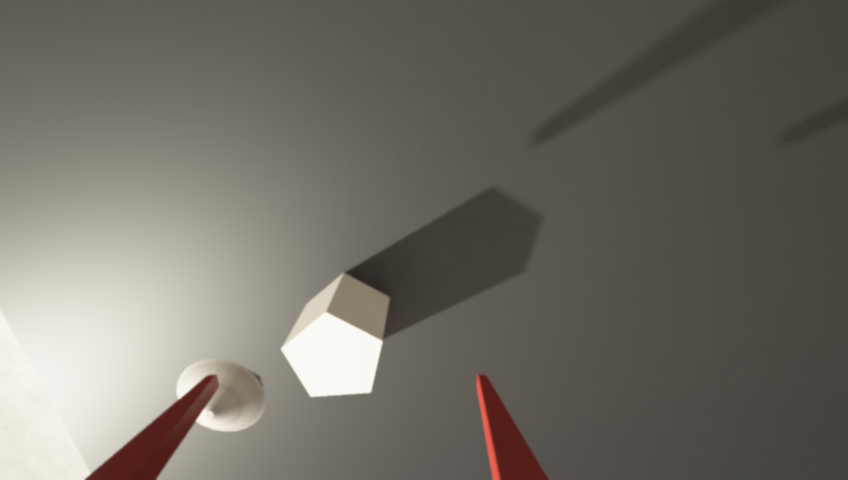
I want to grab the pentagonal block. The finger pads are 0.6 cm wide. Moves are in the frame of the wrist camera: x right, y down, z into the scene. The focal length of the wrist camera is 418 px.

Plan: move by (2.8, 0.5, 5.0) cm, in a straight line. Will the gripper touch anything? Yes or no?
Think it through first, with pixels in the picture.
Path of the gripper's tip: (347, 380) to (430, 353)
Height above the table: 6.4 cm to 1.8 cm
After 3.3 cm, a finger hits the pentagonal block at (291, 358).
Answer: Yes
